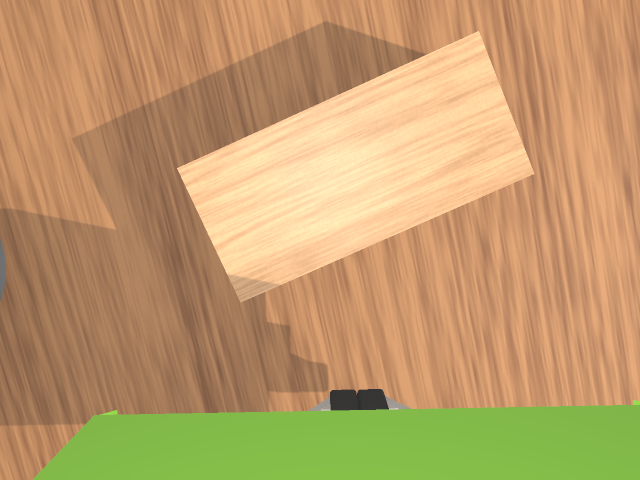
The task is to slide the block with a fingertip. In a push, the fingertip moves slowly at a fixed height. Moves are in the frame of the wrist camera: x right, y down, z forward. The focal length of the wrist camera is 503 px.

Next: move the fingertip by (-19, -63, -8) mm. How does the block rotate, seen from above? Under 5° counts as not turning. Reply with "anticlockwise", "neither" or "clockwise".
clockwise
